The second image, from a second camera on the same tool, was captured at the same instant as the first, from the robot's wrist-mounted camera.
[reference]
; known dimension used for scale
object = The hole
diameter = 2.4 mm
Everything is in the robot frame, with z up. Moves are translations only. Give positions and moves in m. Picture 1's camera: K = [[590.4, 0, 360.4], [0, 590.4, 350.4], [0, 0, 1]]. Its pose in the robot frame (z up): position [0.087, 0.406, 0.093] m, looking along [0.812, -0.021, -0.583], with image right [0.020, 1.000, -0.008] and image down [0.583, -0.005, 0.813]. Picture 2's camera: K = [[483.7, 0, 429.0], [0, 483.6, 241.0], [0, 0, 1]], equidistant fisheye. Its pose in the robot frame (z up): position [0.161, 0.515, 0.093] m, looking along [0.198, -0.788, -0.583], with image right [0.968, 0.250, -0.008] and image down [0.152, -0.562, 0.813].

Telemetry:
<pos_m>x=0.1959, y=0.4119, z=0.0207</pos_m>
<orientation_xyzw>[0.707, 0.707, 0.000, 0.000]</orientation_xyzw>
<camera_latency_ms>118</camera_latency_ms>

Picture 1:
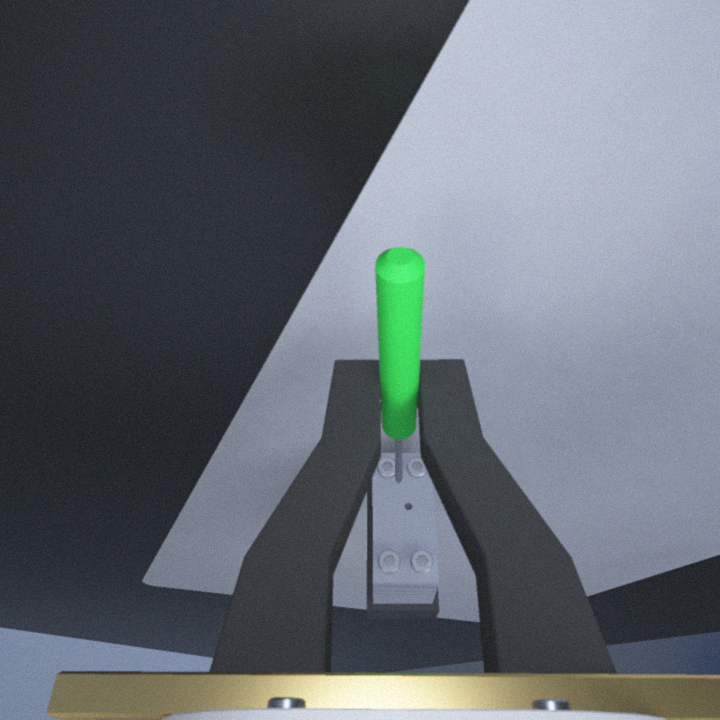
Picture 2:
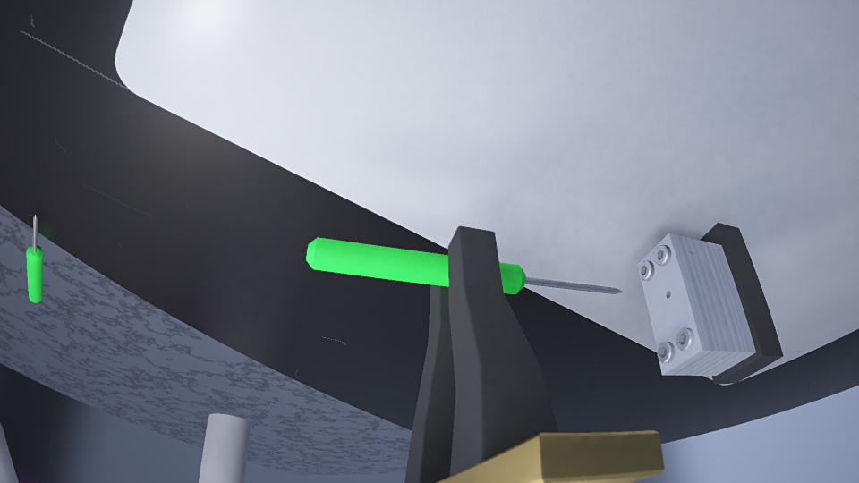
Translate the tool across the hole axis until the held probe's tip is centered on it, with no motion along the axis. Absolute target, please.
x=0.1959, y=0.4153, z=0.0217
